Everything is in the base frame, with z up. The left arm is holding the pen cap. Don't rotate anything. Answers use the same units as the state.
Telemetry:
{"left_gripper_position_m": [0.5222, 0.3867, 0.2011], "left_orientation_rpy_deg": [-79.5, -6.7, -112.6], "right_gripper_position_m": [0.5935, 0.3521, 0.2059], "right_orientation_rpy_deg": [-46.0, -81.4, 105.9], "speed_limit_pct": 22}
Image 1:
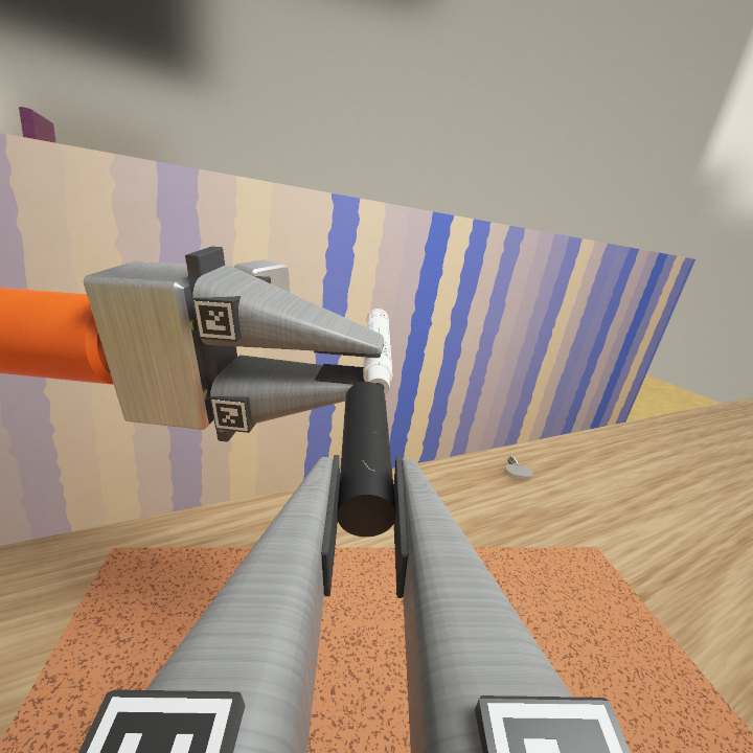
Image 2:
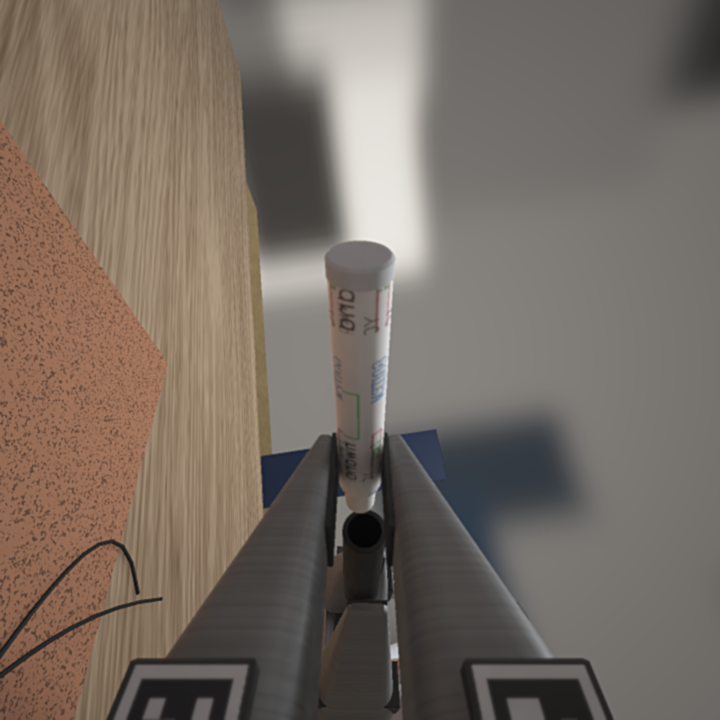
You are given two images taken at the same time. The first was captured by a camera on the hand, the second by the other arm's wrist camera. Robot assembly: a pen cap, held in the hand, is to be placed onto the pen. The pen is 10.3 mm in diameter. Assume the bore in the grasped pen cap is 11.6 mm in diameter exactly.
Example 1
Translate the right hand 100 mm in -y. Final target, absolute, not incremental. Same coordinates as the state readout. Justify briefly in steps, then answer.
Now at [0.5935, 0.3521, 0.2059]
Move by [0.0000, -0.1000, 0.0000]
x: 0.5935 + 0.0000 = 0.5935
y: 0.3521 - 0.1000 = 0.2521
z: 0.2059 + 0.0000 = 0.2059
=> [0.5935, 0.2521, 0.2059]
